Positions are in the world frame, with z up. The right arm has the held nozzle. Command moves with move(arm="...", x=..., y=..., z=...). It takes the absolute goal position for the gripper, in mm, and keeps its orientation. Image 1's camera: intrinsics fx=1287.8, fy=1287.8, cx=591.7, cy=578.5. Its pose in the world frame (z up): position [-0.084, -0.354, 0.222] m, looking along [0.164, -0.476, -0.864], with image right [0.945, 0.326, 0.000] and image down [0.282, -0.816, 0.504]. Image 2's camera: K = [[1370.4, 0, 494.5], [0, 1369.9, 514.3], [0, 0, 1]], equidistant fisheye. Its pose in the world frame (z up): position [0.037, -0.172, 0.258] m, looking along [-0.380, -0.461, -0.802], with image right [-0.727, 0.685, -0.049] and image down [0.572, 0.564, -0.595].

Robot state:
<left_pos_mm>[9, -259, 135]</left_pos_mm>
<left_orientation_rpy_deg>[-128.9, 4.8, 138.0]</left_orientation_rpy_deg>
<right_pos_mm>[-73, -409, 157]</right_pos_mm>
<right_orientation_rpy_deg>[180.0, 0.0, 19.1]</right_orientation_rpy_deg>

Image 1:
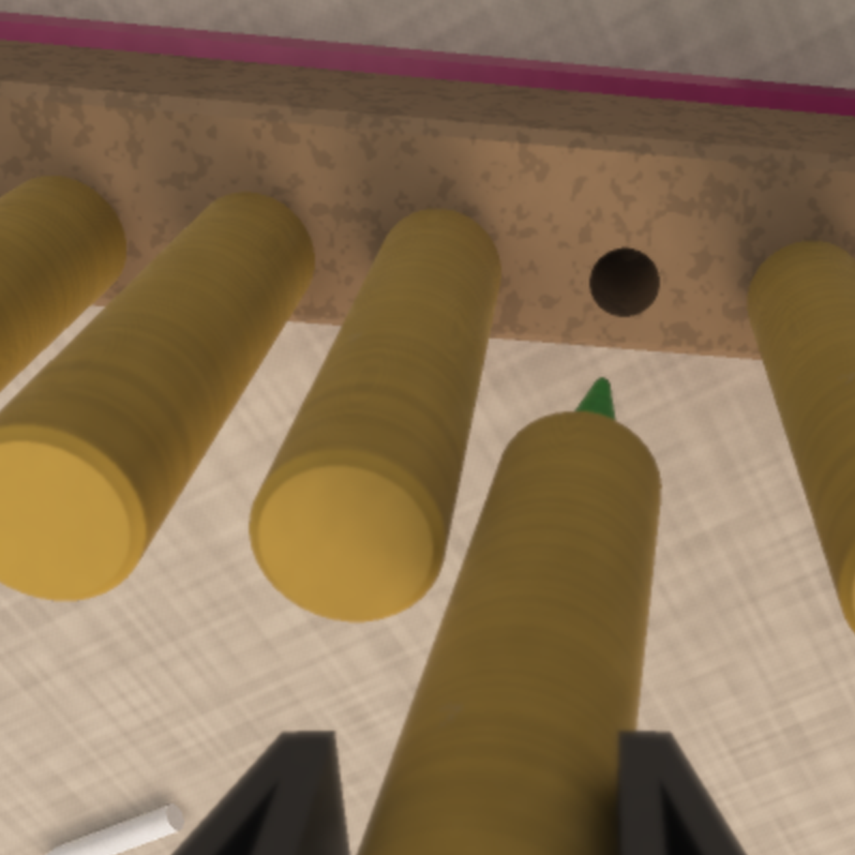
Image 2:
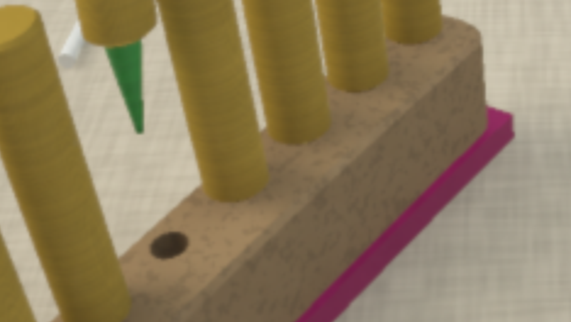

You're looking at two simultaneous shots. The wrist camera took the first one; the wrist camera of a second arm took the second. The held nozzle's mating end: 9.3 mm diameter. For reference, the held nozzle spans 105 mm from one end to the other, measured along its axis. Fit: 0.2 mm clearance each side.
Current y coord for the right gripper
-409

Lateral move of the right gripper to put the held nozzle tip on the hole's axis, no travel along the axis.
move(arm="right", x=-71, y=-405, z=157)

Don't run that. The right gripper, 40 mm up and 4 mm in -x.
move(arm="right", x=-77, y=-409, z=197)
